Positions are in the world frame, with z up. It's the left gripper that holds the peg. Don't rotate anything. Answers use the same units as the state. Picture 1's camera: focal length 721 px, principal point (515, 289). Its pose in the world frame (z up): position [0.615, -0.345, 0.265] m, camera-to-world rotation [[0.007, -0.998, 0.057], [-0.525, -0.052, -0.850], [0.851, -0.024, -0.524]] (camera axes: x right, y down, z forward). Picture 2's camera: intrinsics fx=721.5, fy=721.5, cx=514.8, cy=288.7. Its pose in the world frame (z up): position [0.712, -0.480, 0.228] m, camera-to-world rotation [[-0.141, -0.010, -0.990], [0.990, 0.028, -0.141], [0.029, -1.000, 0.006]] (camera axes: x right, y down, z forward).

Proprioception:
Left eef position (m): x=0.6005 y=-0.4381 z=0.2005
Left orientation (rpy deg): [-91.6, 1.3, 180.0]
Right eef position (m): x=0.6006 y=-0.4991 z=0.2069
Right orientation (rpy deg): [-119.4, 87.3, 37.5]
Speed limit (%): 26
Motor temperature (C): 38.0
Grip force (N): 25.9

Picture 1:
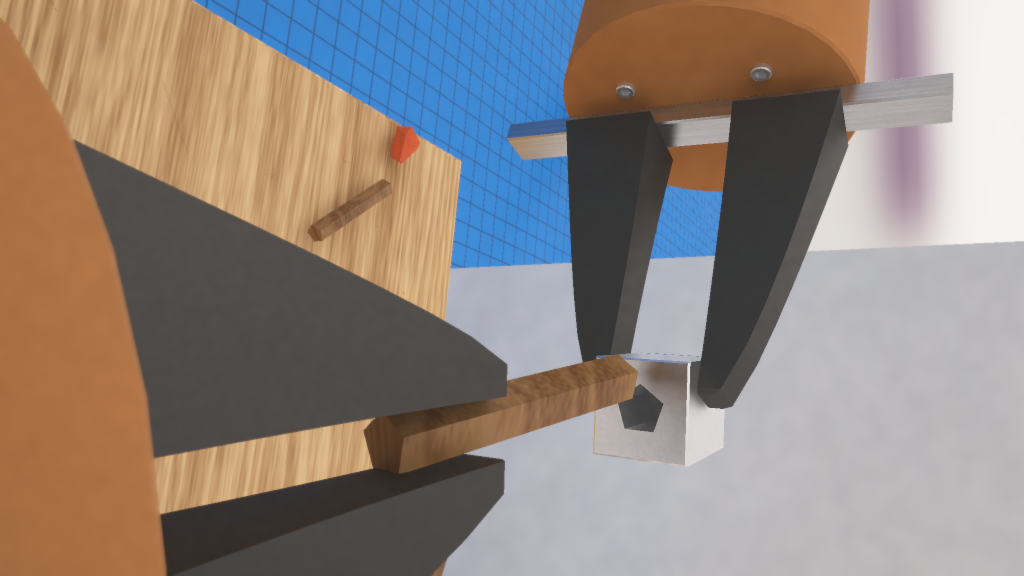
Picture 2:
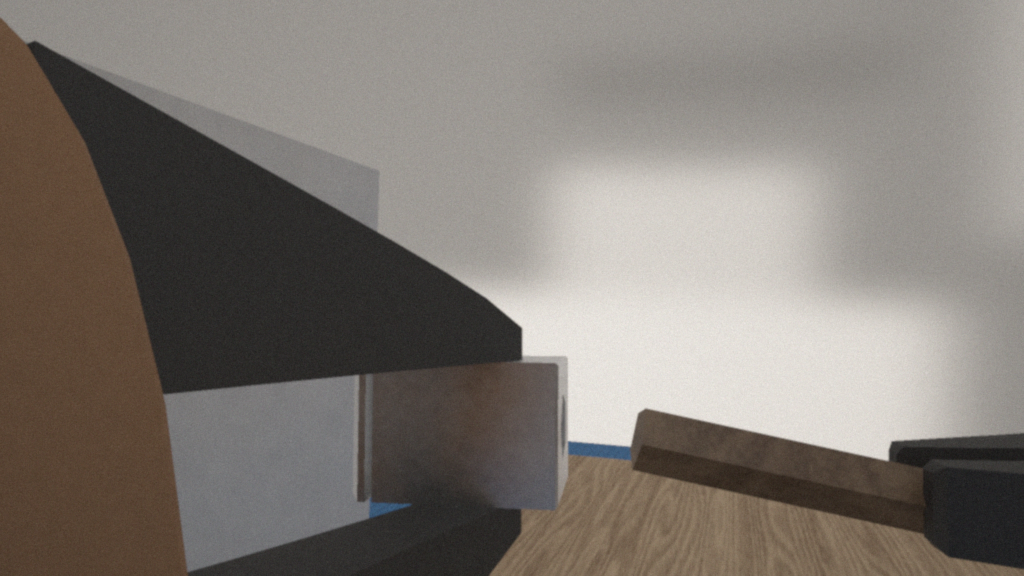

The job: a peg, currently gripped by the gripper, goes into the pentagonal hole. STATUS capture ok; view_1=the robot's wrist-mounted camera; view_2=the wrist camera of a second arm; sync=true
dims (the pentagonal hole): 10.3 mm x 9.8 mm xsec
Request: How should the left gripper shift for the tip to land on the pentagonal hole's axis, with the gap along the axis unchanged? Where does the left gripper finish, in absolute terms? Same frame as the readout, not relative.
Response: x=0.5933 y=-0.4381 z=0.2005
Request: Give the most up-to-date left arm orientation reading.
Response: [-91.6, 1.3, 180.0]
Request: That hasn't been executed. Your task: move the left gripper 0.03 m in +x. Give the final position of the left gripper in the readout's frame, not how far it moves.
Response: x=0.6305 y=-0.4381 z=0.2005
